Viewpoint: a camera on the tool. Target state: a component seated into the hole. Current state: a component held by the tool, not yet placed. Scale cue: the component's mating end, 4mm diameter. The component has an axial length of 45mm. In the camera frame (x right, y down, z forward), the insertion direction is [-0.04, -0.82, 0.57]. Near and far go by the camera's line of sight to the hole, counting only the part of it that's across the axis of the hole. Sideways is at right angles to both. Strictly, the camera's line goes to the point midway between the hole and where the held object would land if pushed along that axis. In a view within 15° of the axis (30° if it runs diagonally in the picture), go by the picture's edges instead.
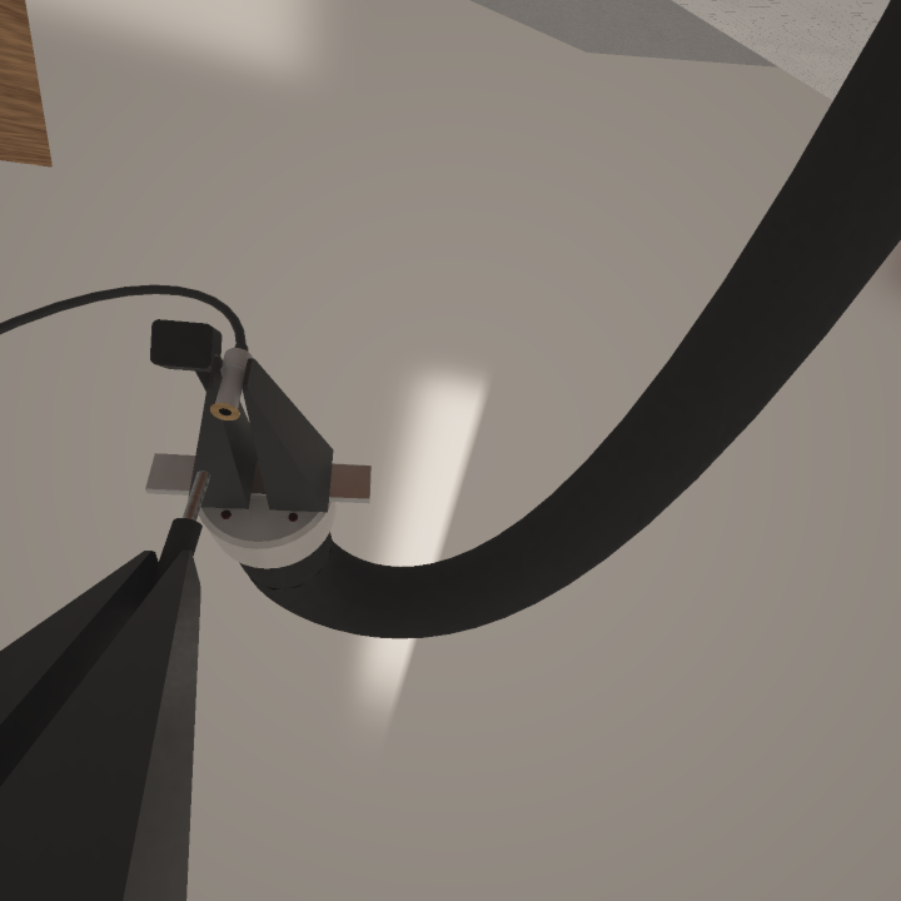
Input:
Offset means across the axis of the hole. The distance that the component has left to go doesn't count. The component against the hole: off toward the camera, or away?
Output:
toward the camera

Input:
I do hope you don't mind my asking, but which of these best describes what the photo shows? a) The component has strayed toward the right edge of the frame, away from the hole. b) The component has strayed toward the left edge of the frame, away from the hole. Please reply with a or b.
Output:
b

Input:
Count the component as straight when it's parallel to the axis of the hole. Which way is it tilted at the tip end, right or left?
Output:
right

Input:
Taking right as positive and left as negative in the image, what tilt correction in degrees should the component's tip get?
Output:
-3°

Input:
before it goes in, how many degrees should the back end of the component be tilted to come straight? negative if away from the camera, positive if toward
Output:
+2°

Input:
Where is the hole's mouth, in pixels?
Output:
(225, 411)

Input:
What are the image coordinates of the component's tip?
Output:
(204, 473)

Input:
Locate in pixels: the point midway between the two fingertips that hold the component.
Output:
(175, 568)

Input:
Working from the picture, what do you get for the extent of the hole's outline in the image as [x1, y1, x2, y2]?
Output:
[218, 408, 231, 415]

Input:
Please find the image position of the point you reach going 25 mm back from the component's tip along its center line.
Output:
(180, 545)

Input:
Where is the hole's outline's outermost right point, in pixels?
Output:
(231, 413)

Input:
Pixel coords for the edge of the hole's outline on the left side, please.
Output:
(218, 410)

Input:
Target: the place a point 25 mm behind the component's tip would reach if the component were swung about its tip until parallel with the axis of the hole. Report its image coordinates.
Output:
(185, 545)

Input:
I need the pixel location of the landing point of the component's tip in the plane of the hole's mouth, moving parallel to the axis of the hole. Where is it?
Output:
(224, 396)
